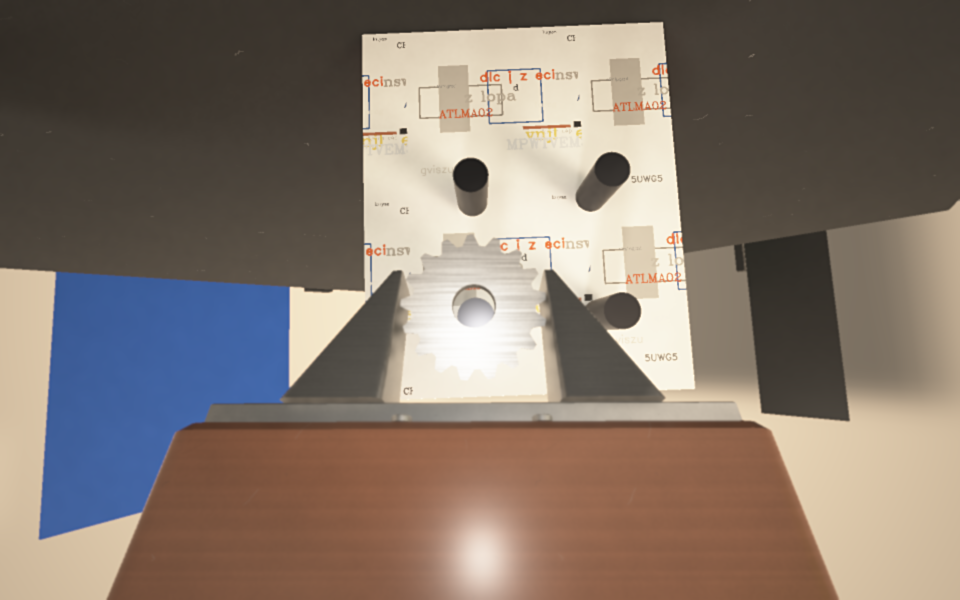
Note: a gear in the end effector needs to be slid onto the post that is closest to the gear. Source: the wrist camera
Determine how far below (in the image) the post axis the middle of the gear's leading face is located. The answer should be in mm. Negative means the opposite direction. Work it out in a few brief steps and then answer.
Leading end at (473, 308), post at (475, 316)
Gap along the axis ≈ 9.7 mm
Pushed straight on, it lands at (474, 310)
Its miss has a component of 5.9 px toward the top of the picture
Scale that way ≈ 2.8 px/mm
Offset = 5.9 / 2.8 = 2.1 mm
=> -2.1
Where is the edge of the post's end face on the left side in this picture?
(457, 316)
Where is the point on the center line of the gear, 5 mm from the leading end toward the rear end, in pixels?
(473, 306)
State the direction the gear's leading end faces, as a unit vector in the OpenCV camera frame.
[-0.02, 0.11, 0.99]
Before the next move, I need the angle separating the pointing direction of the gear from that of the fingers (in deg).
64°
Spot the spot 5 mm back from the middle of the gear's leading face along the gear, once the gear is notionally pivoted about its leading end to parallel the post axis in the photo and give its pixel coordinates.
(473, 307)
